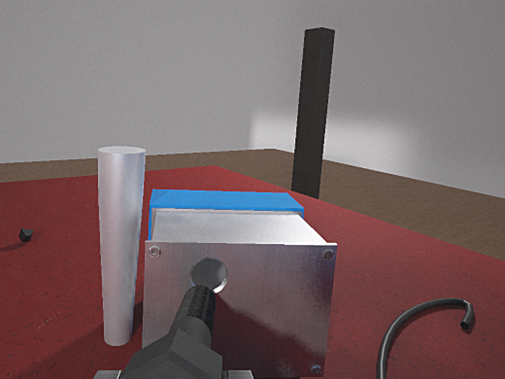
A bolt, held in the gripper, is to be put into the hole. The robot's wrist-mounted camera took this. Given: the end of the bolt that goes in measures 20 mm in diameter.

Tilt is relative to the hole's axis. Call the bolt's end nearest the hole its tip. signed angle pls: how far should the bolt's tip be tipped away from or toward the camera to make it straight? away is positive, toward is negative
-15.7°
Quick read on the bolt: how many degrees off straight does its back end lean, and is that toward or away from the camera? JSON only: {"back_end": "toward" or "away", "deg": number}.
{"back_end": "toward", "deg": 15.7}
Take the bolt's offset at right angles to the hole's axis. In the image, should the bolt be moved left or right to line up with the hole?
Right
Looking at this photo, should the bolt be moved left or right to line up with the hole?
It should be moved right.
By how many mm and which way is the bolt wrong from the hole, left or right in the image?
8 mm left
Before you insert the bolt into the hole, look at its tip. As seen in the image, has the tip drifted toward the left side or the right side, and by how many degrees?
The right side, 6.6 degrees
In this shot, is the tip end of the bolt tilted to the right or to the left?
It's tilted to the right.
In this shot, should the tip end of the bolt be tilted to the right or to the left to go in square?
It should be tilted to the left.
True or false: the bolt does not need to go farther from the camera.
True
